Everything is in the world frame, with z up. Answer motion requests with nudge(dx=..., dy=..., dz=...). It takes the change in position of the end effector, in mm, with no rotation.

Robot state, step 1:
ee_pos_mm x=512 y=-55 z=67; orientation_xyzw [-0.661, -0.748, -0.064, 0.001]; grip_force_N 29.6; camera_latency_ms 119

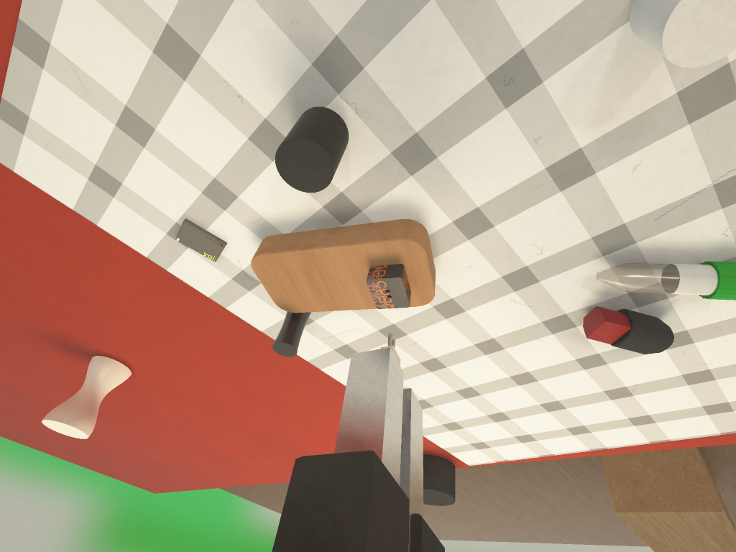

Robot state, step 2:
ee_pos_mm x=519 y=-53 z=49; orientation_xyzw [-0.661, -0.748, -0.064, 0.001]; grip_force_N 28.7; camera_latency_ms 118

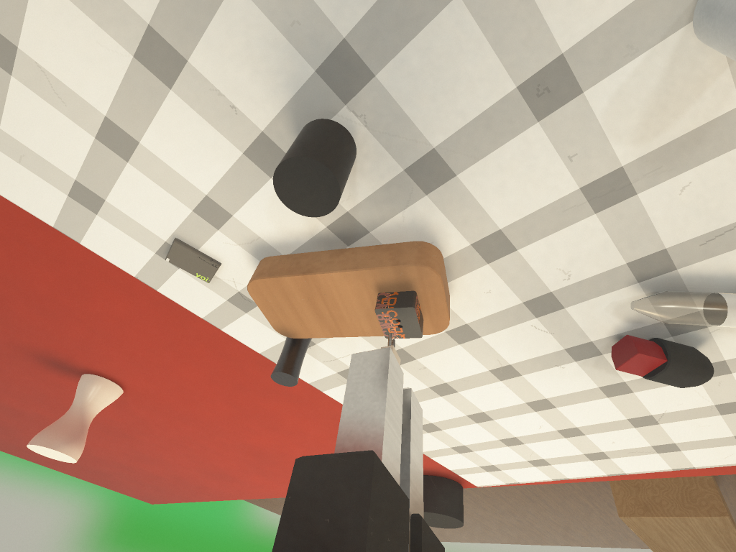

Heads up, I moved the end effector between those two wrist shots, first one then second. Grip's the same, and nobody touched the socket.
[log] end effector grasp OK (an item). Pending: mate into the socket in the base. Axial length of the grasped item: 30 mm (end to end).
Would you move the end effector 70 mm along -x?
nudge(dx=-70, dy=0, dz=0)

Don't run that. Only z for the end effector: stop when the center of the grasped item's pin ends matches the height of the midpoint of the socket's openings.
nudge(dx=0, dy=0, dz=-9)

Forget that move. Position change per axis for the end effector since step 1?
x=7 y=2 z=-18
